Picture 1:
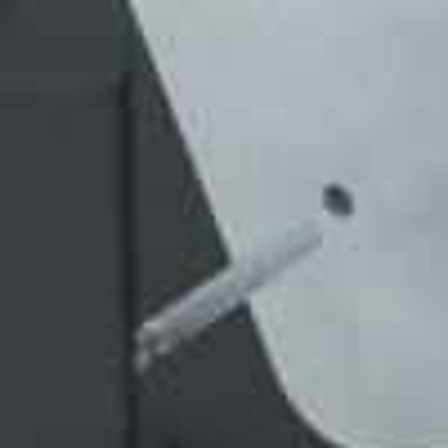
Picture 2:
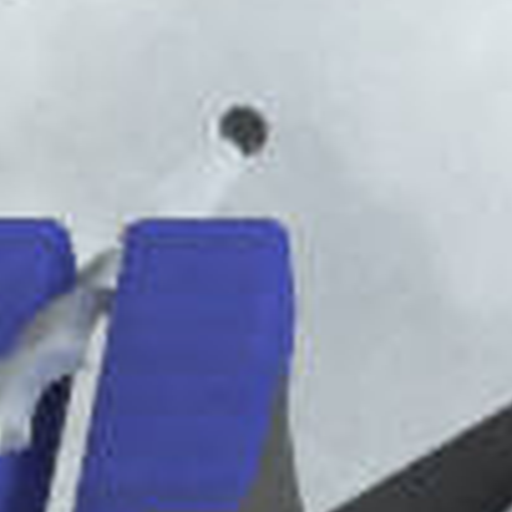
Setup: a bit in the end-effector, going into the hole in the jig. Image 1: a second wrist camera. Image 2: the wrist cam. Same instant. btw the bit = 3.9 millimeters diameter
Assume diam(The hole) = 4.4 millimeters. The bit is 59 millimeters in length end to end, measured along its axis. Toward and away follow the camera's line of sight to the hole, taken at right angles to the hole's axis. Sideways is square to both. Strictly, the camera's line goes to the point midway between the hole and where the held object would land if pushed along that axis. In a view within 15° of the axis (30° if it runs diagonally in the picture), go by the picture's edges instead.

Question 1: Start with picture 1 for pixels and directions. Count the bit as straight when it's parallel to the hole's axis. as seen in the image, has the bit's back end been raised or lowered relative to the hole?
it's been lowered.
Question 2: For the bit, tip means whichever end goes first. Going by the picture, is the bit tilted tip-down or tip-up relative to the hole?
tip-up
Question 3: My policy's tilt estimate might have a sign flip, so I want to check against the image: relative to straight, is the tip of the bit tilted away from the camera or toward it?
The tip is tilted toward the camera.
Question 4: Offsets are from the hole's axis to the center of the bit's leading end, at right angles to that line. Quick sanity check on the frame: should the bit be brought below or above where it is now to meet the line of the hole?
Above
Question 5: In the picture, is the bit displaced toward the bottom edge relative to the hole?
Yes
